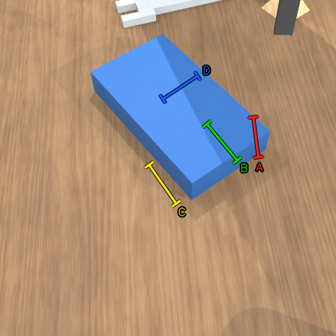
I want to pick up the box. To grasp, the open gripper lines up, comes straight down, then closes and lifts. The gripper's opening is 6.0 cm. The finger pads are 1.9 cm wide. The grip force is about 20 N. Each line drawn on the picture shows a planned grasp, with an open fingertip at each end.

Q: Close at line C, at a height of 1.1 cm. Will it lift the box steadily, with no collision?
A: No
